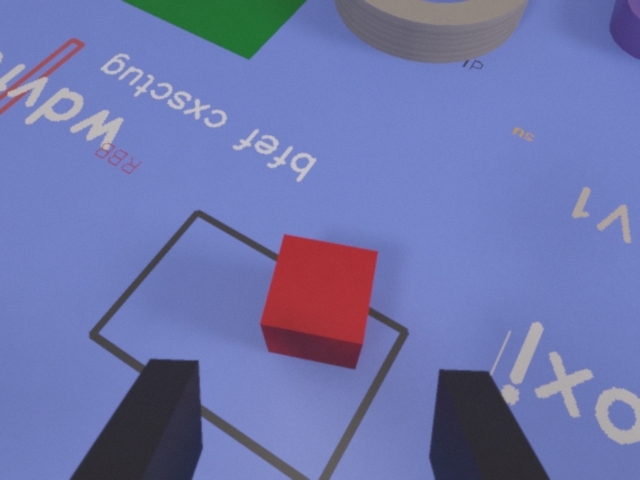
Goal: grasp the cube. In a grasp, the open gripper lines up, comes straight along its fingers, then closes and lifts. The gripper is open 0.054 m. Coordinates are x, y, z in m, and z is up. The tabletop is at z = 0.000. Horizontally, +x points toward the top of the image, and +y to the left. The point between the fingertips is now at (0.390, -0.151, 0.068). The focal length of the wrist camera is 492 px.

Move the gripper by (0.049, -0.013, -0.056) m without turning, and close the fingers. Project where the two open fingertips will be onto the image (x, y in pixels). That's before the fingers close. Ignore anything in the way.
(280, 296) and (422, 301)

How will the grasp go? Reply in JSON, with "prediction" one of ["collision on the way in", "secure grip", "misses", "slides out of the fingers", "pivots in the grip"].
{"prediction": "collision on the way in"}
